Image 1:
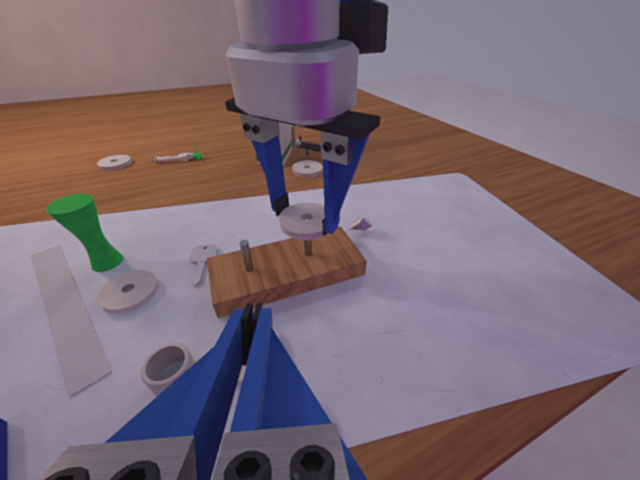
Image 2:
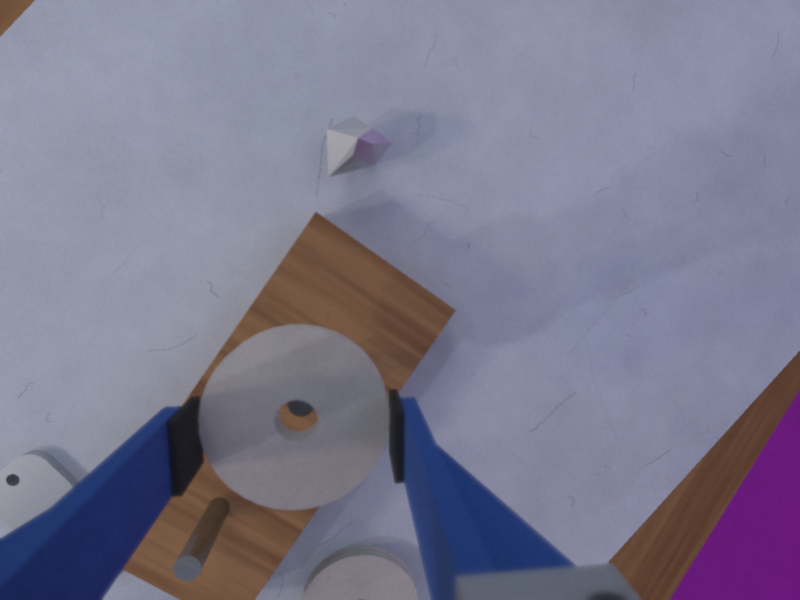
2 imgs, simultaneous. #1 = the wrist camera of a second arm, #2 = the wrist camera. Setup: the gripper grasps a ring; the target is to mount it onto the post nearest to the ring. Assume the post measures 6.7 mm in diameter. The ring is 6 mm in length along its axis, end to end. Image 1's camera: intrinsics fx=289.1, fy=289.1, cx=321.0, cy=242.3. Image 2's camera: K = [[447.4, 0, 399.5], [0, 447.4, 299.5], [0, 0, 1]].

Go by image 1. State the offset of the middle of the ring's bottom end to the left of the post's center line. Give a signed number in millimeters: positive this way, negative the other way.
+0.2

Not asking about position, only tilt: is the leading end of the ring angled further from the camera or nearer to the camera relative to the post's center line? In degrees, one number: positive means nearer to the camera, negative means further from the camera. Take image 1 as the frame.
0
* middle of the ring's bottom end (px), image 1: (306, 223)
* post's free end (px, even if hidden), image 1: (307, 227)
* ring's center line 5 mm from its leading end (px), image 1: (306, 217)
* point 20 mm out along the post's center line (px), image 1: (306, 206)
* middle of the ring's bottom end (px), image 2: (299, 411)
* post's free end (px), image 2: (301, 403)
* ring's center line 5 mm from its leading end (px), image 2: (296, 419)
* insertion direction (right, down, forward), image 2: [-0.11, -0.09, 0.99]
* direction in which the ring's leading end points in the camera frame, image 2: [-0.12, -0.10, 0.99]
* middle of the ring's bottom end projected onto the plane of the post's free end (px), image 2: (301, 405)
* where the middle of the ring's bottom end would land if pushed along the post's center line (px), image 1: (307, 228)
